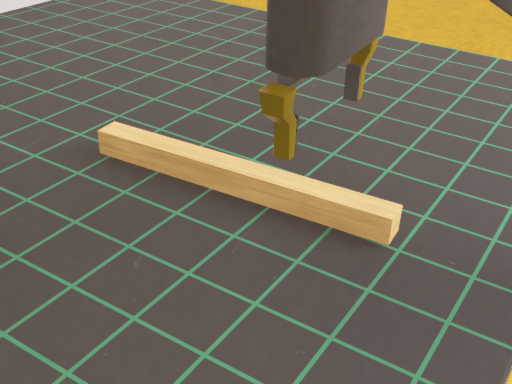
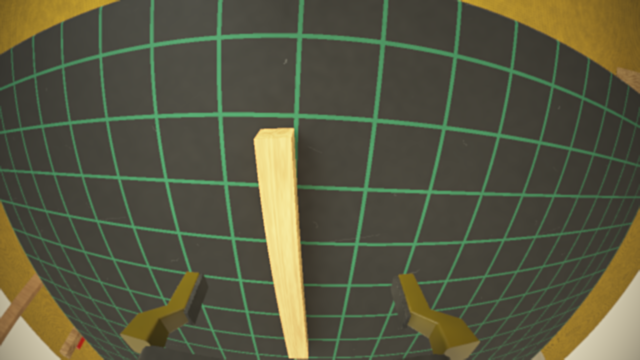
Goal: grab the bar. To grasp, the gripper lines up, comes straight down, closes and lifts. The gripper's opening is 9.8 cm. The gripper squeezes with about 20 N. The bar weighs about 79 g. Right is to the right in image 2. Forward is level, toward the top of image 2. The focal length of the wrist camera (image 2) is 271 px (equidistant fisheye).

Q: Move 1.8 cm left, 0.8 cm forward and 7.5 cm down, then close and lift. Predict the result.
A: It's held firmly, and lifts cleanly.
